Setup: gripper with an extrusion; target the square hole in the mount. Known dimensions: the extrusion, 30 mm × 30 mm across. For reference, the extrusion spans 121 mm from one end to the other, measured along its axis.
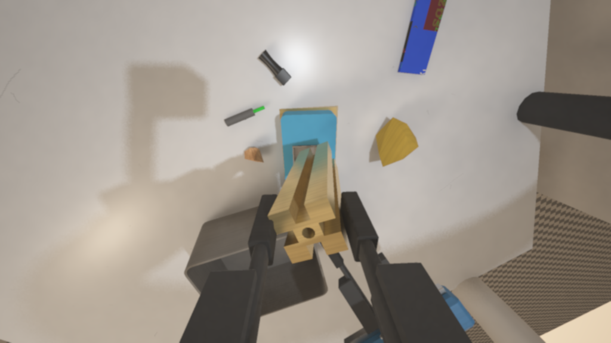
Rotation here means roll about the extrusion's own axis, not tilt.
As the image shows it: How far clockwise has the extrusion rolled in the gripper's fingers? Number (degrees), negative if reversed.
-21
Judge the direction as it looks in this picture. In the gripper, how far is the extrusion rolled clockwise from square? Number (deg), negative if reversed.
-21
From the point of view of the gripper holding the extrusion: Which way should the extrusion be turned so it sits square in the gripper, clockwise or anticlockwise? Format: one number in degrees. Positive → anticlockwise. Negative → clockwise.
-21
